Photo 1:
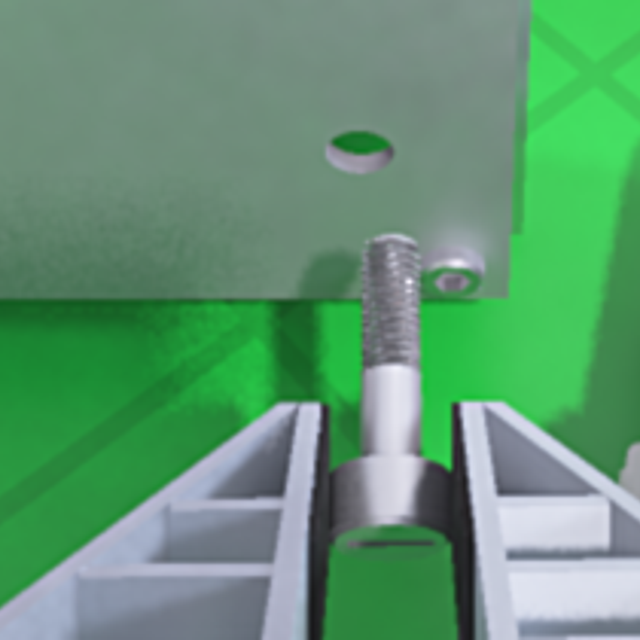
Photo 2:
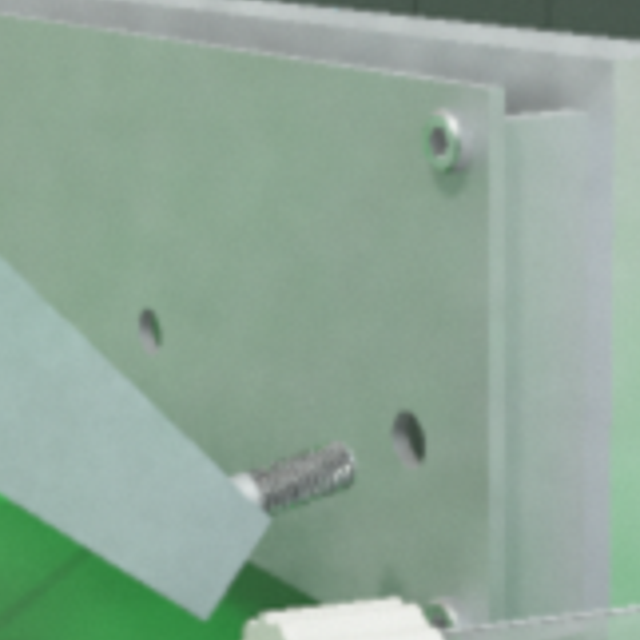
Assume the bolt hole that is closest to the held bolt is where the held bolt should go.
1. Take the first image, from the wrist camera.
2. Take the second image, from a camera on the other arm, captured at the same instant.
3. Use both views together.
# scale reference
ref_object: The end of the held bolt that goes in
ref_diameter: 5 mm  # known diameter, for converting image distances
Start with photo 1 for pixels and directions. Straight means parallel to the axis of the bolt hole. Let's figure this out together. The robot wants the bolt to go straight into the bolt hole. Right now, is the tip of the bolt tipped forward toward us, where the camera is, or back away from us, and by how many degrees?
Forward toward us, 8 degrees.

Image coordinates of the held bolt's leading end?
(391, 247)

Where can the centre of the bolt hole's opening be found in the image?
(359, 152)

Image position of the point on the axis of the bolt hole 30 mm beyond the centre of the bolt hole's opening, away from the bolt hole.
(344, 476)

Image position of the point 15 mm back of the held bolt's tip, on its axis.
(390, 425)

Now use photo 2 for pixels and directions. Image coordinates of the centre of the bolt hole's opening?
(408, 439)

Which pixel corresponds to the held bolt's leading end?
(343, 463)

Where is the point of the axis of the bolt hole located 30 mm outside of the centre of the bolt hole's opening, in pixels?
(147, 486)

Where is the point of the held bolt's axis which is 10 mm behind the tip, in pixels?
(258, 494)

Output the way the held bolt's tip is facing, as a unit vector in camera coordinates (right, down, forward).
[0.87, -0.24, 0.44]

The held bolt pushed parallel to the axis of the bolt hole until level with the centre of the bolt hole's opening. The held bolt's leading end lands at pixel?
(425, 448)

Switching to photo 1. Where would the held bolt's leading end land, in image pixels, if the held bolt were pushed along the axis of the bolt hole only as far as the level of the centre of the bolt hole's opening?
(393, 153)
